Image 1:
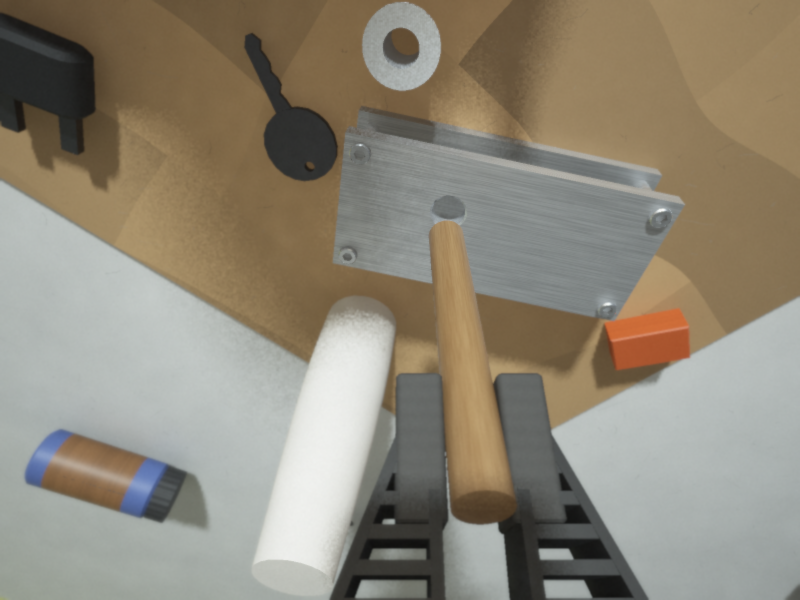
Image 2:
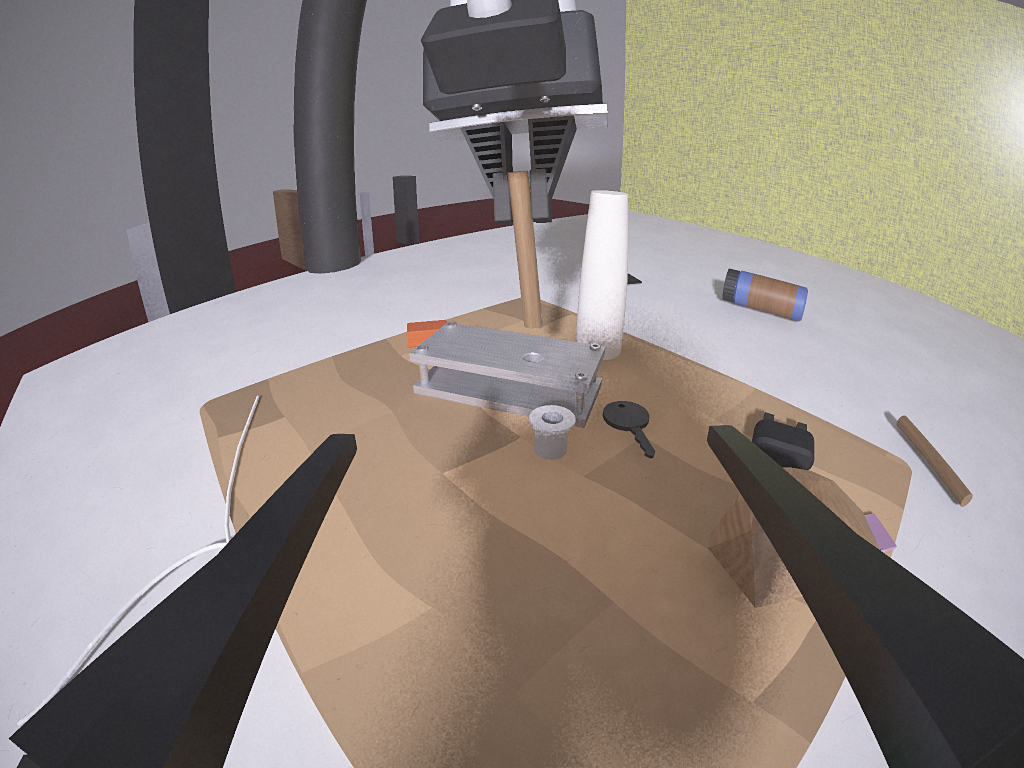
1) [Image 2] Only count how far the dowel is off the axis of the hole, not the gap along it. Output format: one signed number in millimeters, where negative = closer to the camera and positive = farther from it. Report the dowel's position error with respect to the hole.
-4.0

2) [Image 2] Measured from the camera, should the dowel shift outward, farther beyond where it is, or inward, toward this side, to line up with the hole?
Outward

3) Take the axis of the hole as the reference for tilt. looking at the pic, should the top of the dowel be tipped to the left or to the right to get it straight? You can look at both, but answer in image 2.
right
